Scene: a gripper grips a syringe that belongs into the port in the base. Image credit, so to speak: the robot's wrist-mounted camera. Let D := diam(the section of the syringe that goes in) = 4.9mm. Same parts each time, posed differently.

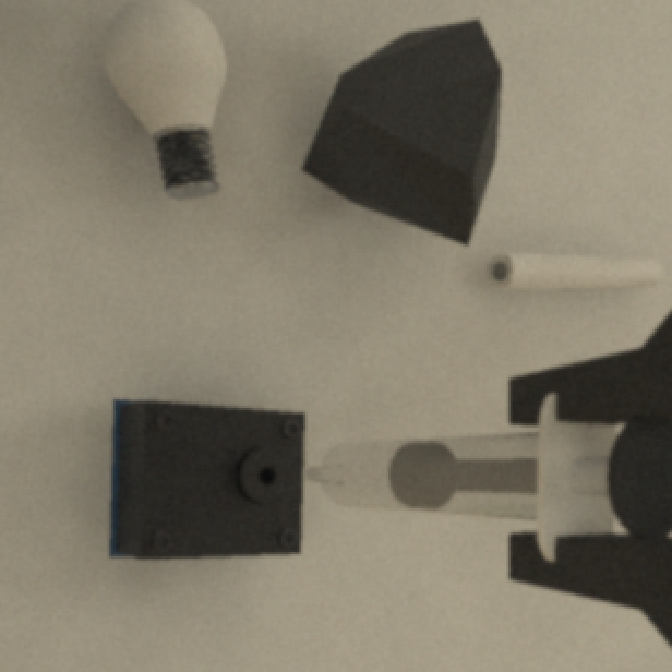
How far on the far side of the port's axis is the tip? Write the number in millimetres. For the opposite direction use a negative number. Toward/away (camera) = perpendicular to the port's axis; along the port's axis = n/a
-0.9
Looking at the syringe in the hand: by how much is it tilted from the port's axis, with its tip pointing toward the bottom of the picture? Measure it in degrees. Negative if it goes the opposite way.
+1
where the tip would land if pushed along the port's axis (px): [264, 472]
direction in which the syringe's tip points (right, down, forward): [-0.58, -0.01, 0.82]

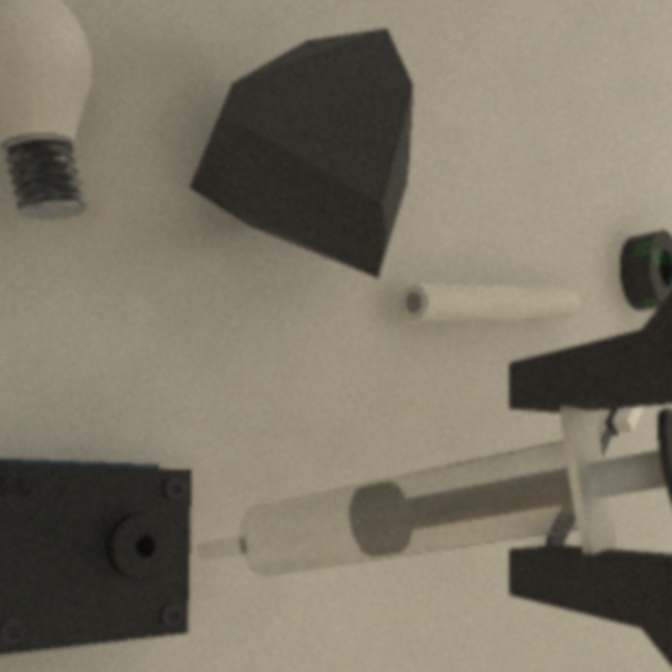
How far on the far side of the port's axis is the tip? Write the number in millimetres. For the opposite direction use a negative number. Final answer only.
+3.4
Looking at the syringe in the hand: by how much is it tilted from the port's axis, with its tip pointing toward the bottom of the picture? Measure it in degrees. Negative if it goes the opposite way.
+14
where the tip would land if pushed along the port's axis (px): [158, 545]
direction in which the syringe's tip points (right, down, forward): [-0.85, 0.18, 0.49]

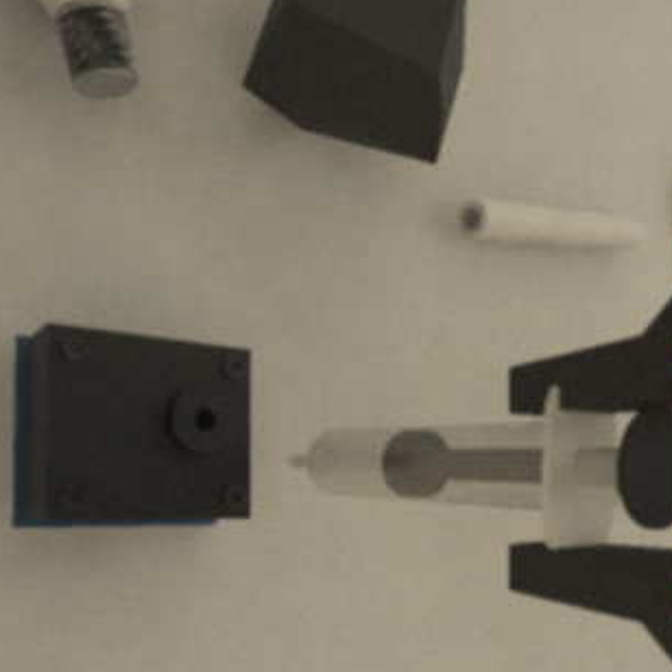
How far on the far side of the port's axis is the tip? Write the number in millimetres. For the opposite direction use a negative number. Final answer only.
+22.9
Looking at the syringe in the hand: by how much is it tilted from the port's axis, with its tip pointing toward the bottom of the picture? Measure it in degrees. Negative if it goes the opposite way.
-4
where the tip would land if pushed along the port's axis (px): [294, 461]
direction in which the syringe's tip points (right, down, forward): [-0.62, -0.03, 0.78]

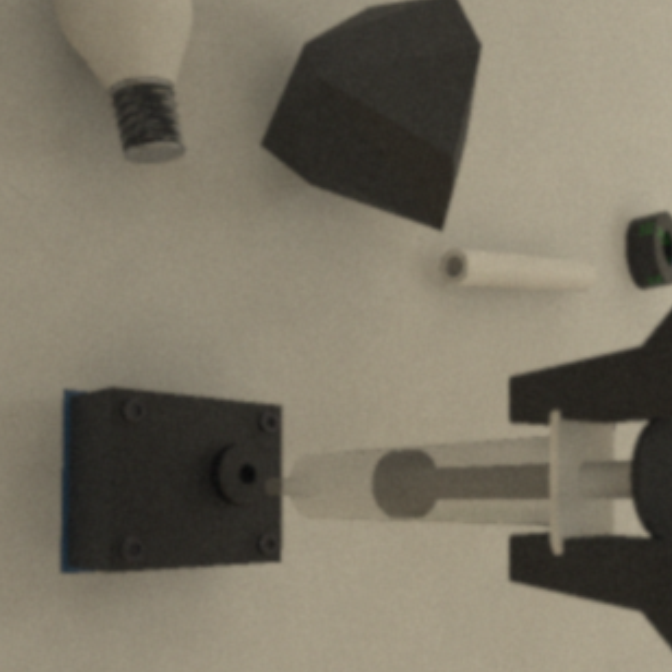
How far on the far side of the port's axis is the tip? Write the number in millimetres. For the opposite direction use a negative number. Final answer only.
+0.9
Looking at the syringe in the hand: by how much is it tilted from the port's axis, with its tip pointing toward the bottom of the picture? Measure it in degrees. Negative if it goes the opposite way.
0
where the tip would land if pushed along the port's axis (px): [251, 487]
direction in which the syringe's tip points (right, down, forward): [-0.69, 0.02, 0.72]

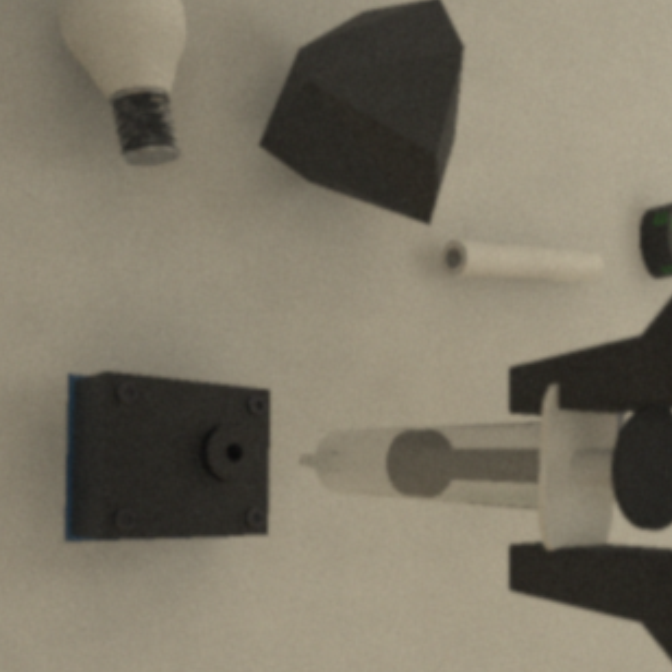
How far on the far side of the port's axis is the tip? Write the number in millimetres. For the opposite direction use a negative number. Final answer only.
+6.1
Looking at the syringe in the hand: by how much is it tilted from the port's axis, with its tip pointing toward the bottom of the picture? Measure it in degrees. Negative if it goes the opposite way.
-2
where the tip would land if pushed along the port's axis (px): [253, 462]
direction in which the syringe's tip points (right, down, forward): [-0.60, -0.03, 0.80]

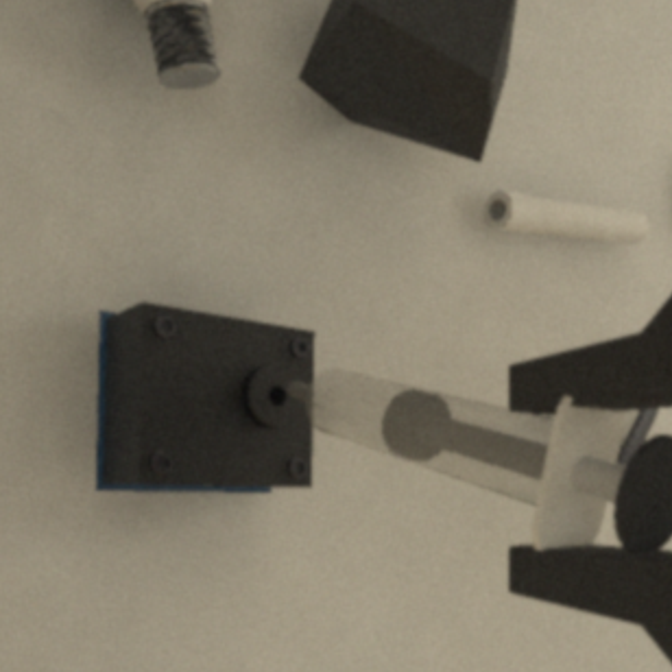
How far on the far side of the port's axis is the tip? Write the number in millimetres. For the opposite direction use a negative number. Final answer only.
+0.7
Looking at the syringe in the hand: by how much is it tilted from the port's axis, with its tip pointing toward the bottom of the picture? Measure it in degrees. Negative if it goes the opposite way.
-14
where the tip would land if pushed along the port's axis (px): [279, 391]
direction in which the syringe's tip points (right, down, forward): [-0.62, -0.24, 0.74]

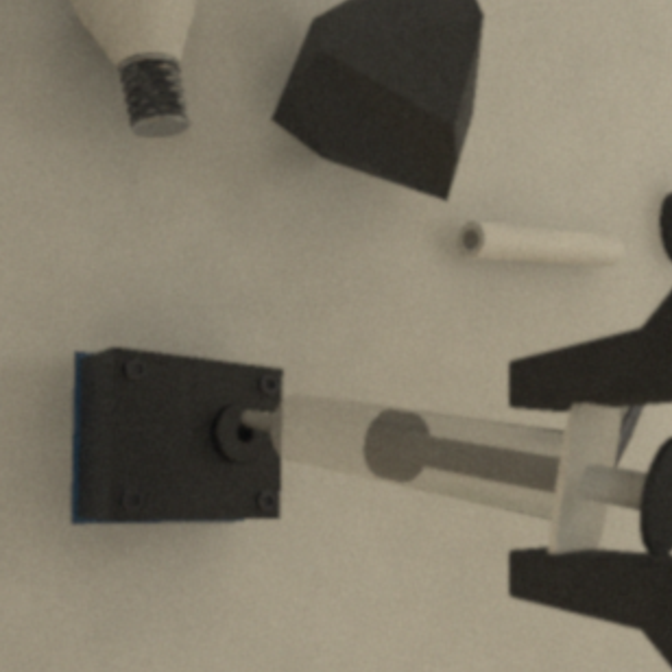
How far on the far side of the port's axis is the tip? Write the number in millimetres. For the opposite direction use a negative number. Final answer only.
-10.3
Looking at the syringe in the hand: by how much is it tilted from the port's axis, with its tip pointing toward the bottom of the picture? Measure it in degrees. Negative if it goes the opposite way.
-11
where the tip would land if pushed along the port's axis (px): [210, 422]
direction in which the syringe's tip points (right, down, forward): [-0.75, -0.17, 0.64]

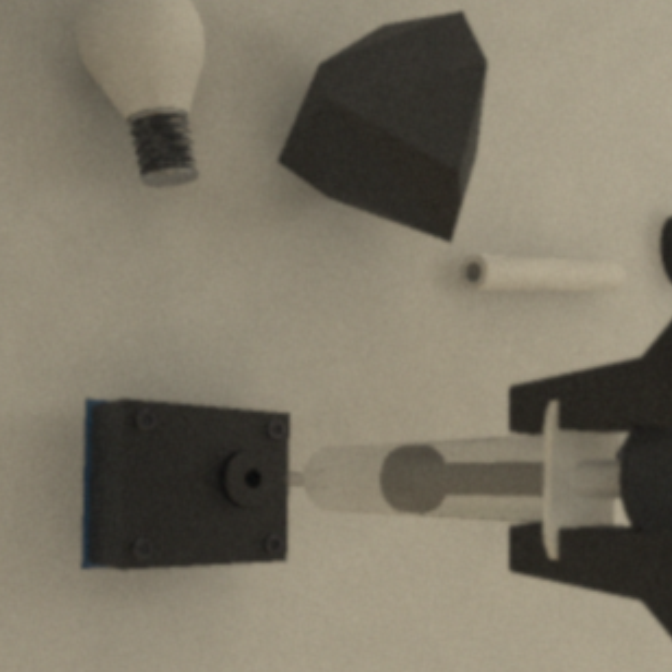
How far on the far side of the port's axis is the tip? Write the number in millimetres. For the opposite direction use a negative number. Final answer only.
0.0
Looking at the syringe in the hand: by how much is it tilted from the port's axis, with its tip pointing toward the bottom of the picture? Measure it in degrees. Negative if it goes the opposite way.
0
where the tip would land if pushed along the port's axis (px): [253, 478]
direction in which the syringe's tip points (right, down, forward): [-0.64, 0.00, 0.77]
